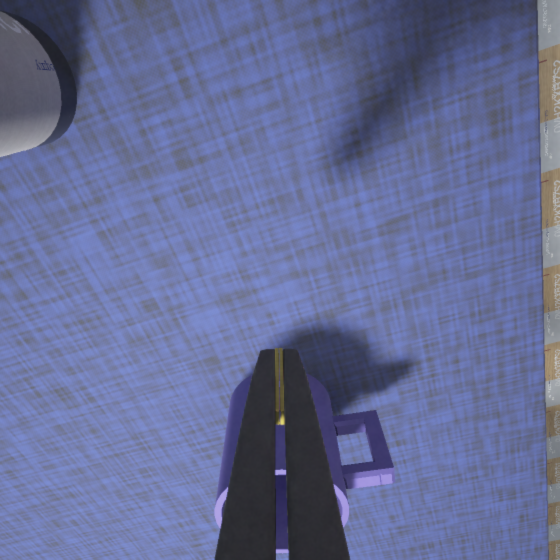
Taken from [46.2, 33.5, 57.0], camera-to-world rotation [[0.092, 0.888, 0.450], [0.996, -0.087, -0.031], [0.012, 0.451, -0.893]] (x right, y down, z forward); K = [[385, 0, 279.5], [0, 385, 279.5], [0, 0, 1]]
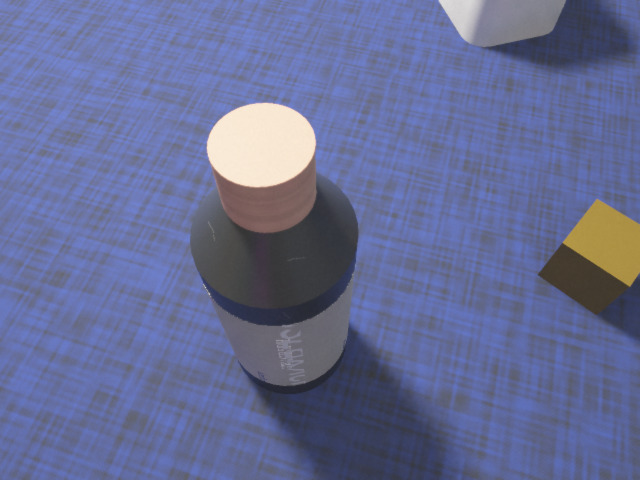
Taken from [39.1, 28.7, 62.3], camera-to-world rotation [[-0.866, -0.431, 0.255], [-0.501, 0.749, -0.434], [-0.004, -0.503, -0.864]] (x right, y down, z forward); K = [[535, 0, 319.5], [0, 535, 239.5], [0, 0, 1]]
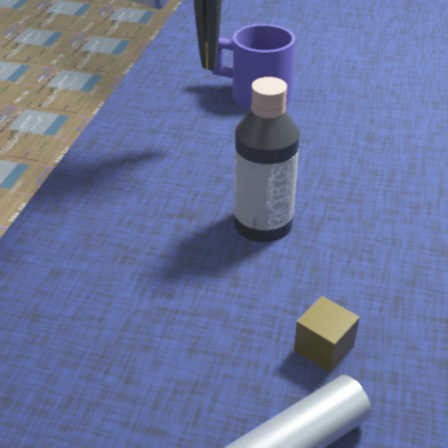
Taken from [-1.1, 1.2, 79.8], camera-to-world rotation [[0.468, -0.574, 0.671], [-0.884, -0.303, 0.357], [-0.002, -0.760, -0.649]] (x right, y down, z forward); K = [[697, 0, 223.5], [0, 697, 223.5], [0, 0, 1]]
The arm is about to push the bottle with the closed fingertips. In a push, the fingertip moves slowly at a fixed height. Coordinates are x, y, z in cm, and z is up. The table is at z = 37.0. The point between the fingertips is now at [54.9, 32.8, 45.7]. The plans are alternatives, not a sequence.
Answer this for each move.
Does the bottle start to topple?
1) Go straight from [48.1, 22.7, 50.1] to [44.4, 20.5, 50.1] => Yes
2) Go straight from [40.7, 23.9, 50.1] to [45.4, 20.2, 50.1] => Yes
